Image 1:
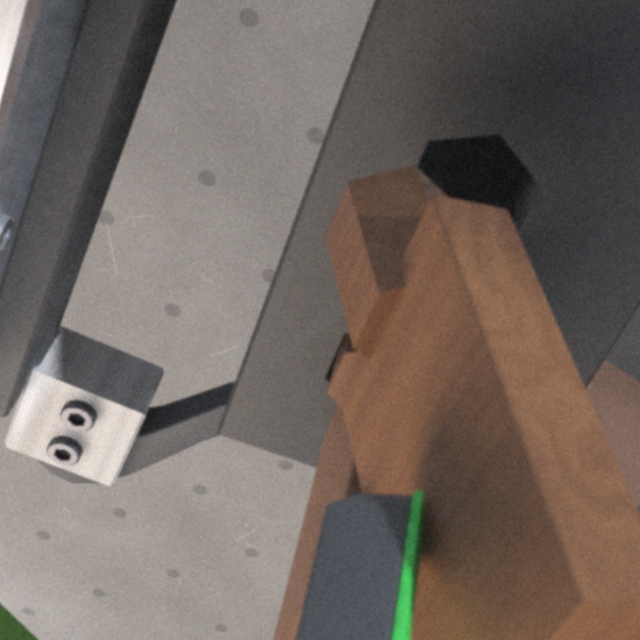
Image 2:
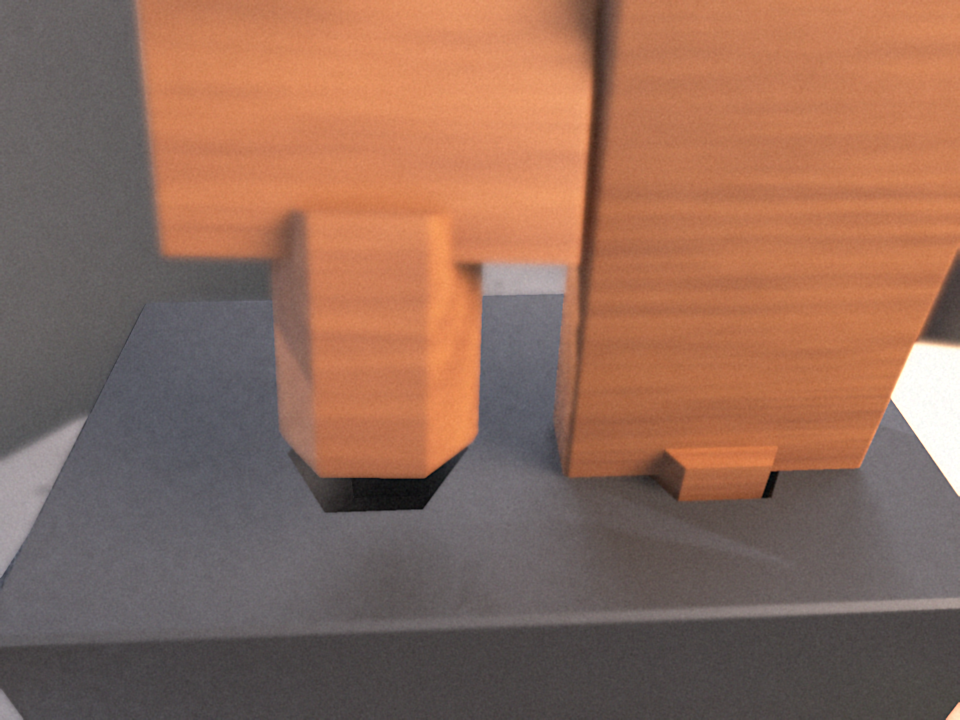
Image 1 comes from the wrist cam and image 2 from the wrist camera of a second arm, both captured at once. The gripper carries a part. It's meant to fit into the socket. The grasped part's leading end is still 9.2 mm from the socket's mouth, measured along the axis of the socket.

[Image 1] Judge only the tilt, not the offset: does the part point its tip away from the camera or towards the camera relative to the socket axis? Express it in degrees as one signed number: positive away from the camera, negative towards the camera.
-7
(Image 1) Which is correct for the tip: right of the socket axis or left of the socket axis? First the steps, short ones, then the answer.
Tip at [389, 216], socket at [471, 193]
Gap along the axis ≈ 9.2 mm
Pushed straight in, it lands at [399, 174]
Its miss has a component of 74.1 px left
Scale that way ≈ 9.04 px/mm
Offset = 74.1 / 9.04 = 8.2 mm
Answer: left
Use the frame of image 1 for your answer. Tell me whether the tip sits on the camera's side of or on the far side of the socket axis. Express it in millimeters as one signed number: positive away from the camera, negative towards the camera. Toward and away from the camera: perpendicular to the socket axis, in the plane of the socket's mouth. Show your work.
Image 1: tip at [389, 216], socket at [471, 193]
Image 2: tip at [379, 440], socket at [378, 450]
Let g be the gap along the axis, d the offset away from image 1's camera, and s the offset to the right in image 1
s ≈ -8.2 mm
In image 1 it looks 3.4 mm out along the axis: 0.48 g + 0.88 d + 0.06 s = 3.4
In image 2 it looks 0.7 mm out along the axis: 0.71 g + 0.07 d + 0.7 s = 0.7
Solving: g = 9.1 mm, d = -0.6 mm
Answer: -0.6
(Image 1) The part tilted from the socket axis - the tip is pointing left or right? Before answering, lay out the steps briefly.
Tip at [389, 216]
30 mm back along its center line: [460, 438]
If it were straight, that would be at [345, 400]
The difference has a component of 120.1 px right
At about 12.03 px/mm, that's 120.1 / 12.03 = 10.0 mm
Its tail end leans asin(10.0 / 30) = 19° that way, so its tip points left
Answer: left
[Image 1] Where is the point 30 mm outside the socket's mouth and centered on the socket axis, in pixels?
[451, 356]
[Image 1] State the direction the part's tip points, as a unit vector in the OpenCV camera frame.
[-0.25, -0.72, 0.64]
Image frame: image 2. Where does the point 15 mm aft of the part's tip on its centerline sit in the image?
[377, 229]
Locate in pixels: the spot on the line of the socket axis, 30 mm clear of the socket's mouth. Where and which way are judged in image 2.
[342, 111]
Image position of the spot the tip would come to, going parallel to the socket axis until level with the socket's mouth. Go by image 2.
[388, 524]
